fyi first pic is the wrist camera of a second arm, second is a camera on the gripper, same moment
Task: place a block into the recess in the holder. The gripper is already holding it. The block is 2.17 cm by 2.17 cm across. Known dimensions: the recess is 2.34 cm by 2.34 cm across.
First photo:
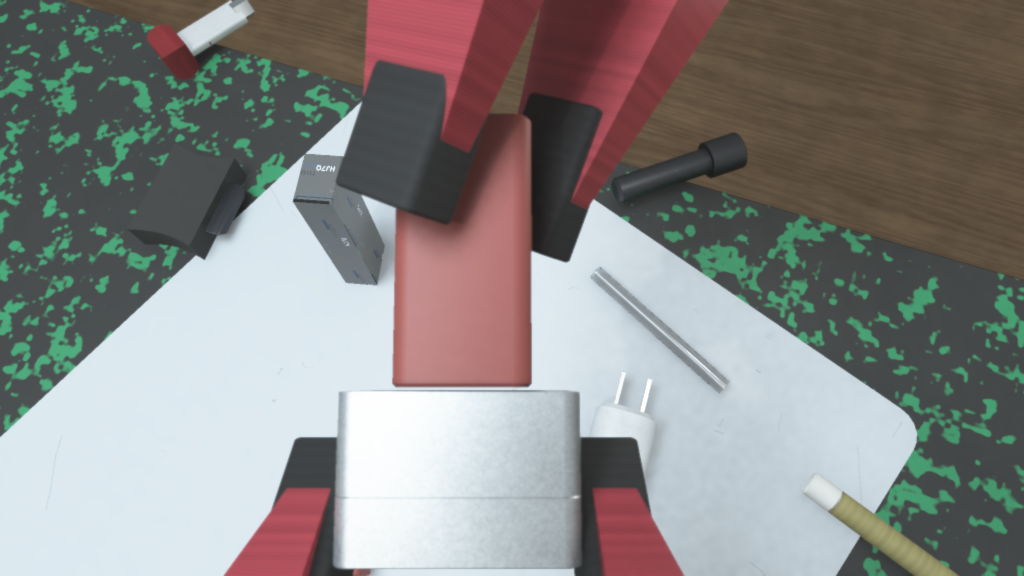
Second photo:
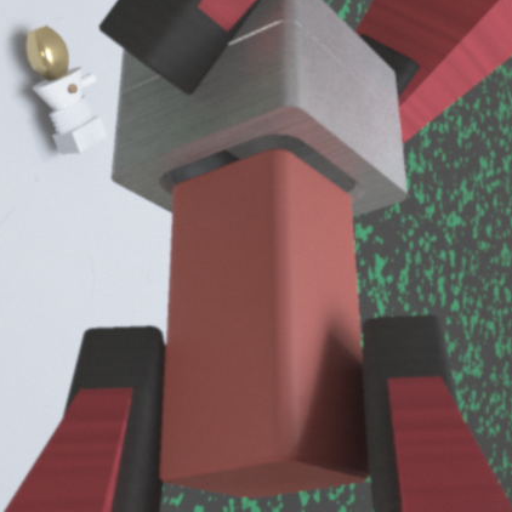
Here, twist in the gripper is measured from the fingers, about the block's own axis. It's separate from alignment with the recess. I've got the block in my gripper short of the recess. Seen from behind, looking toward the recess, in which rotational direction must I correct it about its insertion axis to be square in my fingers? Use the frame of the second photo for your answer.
Clockwise
